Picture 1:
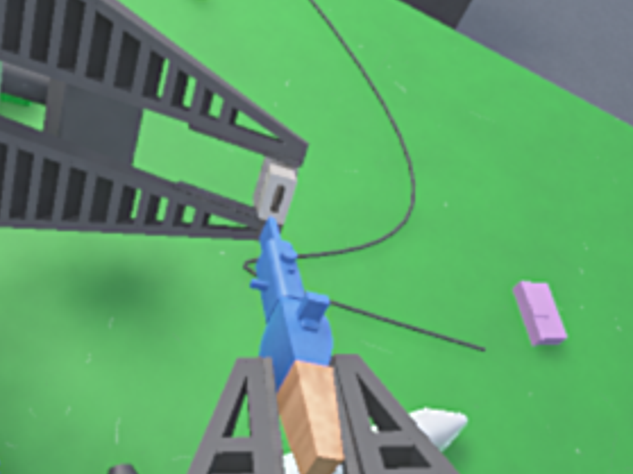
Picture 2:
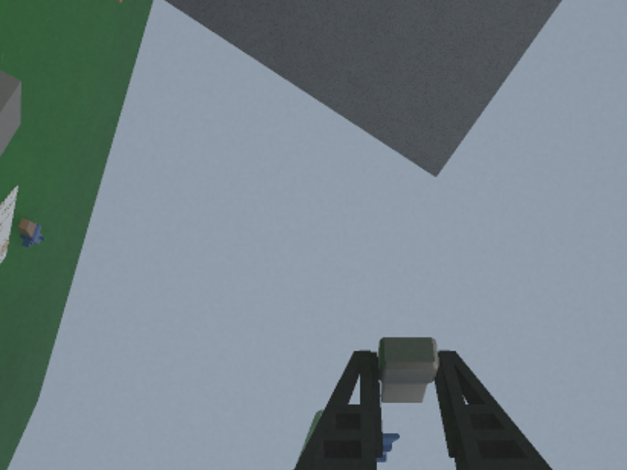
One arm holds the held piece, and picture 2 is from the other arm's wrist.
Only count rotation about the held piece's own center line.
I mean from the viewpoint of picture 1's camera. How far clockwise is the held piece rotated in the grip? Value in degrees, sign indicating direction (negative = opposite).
20
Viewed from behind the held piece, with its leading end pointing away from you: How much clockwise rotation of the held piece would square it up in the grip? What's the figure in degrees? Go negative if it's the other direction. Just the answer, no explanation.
-20
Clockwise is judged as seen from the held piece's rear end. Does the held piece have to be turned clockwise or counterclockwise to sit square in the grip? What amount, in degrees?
20° counterclockwise
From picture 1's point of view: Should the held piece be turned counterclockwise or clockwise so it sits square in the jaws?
counterclockwise
